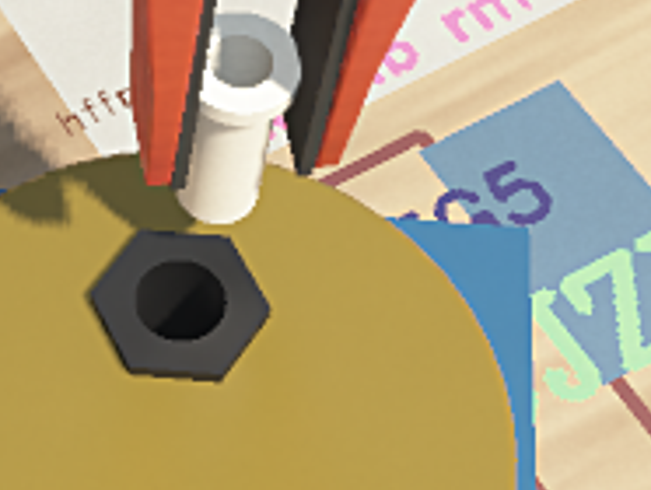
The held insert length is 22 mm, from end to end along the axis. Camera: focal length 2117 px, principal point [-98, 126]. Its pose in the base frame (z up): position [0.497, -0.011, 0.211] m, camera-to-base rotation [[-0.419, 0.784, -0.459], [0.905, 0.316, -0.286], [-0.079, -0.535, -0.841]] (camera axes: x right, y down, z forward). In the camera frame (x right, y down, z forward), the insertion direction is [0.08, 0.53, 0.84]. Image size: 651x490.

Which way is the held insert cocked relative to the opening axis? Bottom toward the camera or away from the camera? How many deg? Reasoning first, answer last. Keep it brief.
Bottom at [216, 188]
20 mm back along its center line: [238, 73]
If it were straight, that would be at [227, 69]
The difference has a component of 3.0 px toward the camera
At about 9.68 px/mm, that's 3.0 / 9.68 = 0.3 mm
Its tail end leans asin(0.3 / 20) = 1° that way, so its bottom points away from the camera
Answer: Away, 1°
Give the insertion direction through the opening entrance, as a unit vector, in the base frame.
[0.00, 0.00, -1.00]
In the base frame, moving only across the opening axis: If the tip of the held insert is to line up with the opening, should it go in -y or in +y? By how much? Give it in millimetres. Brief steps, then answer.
Move right ≈ -2.6 mm, along [-0.29, 0.96, 0.00]
Move away from the camera ≈ -7.4 mm, along [-0.96, -0.29, 0.00]
y: -2.6 × 0.96 + -7.4 × -0.29 = -0.4 mm
Answer: -y, 0.4 mm
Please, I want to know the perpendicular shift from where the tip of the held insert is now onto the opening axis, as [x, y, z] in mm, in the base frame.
[7.8, -0.3, 0.0]
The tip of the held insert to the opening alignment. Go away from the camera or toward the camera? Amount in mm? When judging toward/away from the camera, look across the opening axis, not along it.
Toward, 7.4 mm
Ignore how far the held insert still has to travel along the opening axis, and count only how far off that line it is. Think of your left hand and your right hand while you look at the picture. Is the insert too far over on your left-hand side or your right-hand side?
It's too far over on the right-hand side.
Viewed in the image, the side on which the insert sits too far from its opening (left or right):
Right
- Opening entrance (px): [180, 300]
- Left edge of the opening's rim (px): [134, 296]
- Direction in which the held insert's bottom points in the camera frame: [0.03, 0.52, 0.86]
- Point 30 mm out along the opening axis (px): [191, 133]
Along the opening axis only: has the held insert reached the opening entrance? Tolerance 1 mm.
No
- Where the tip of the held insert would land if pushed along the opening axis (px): [212, 235]
